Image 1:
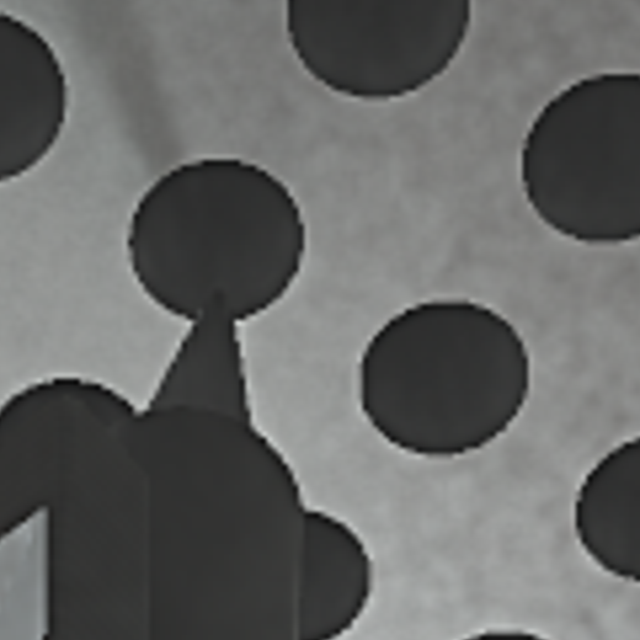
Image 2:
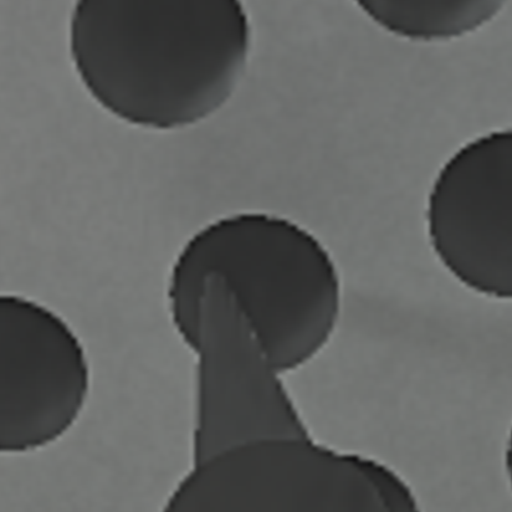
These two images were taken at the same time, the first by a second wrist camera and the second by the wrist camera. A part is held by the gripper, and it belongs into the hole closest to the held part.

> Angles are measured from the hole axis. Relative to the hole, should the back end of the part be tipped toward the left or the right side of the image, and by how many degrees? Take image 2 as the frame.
Toward the left side, 8 degrees

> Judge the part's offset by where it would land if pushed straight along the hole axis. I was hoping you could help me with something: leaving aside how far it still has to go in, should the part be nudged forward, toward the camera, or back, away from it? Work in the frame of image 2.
back

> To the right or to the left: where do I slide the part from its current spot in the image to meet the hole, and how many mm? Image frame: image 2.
To the right, 3.3 mm
